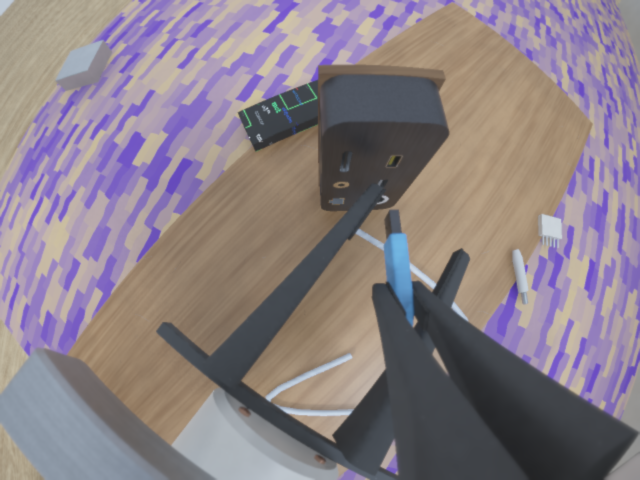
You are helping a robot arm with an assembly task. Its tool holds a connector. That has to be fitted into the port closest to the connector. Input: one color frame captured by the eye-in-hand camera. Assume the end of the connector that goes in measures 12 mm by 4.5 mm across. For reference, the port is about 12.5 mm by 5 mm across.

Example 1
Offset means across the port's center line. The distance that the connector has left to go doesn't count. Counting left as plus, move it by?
-4 mm

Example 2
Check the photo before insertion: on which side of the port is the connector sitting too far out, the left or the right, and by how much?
The left, 4 mm

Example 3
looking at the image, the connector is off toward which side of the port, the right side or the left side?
the left side

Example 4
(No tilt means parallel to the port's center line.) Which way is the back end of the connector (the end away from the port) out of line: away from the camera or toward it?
Toward it

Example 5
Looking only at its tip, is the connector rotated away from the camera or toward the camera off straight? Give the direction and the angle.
Away from the camera, 8°
